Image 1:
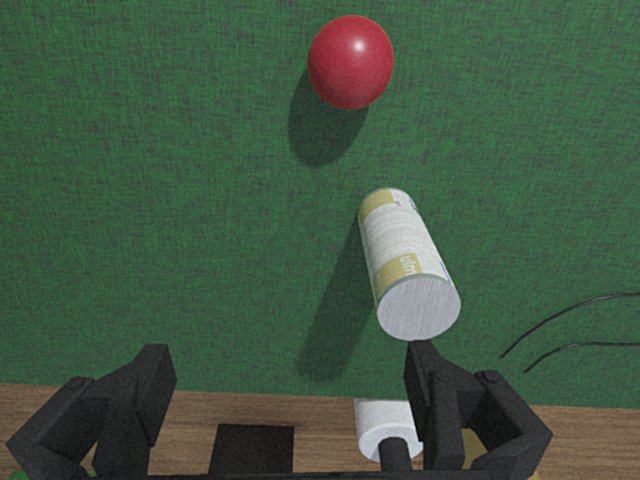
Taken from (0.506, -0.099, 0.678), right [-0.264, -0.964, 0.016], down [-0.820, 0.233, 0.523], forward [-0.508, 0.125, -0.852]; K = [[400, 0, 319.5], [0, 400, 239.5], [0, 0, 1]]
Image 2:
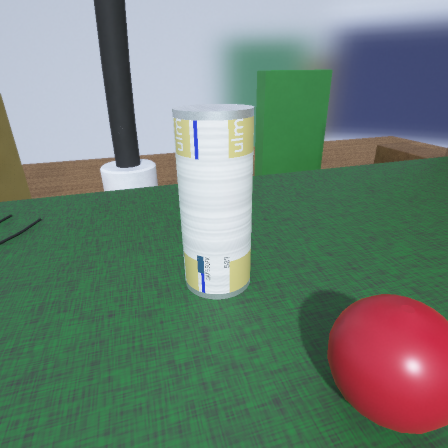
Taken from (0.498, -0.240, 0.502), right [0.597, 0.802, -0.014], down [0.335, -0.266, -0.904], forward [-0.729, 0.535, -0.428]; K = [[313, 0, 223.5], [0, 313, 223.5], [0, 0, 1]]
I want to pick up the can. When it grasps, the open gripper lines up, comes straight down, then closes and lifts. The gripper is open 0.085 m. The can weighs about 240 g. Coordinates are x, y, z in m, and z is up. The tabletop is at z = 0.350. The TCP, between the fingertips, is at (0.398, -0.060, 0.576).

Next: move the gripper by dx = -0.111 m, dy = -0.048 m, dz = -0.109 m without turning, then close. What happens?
It slips out as the fingers close.
